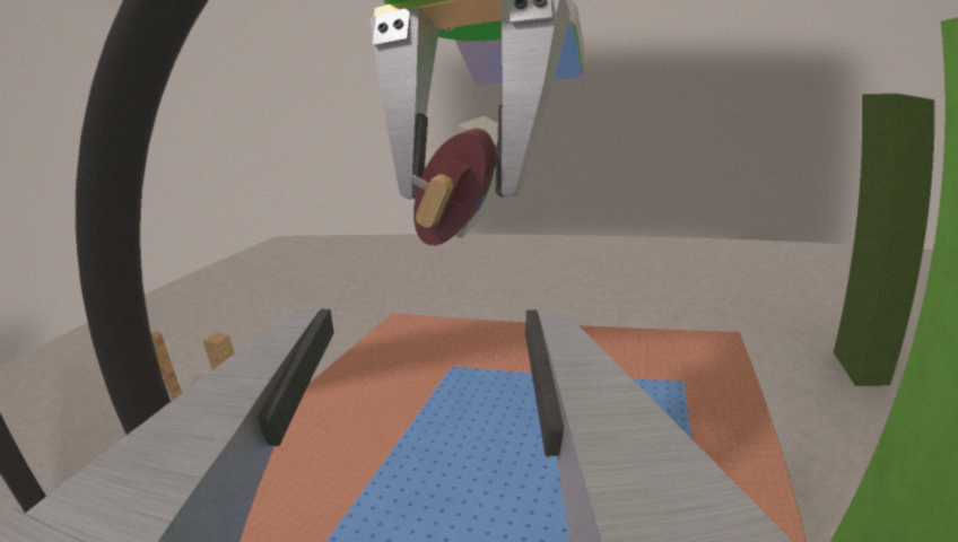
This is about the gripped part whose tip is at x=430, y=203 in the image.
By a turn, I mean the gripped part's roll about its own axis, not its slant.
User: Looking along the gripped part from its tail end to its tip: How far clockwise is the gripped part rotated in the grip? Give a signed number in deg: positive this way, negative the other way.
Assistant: -31
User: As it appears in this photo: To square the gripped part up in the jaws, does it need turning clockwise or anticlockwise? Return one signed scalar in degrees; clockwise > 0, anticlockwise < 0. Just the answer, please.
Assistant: -31
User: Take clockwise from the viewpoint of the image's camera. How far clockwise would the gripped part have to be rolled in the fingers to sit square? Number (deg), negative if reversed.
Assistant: -31
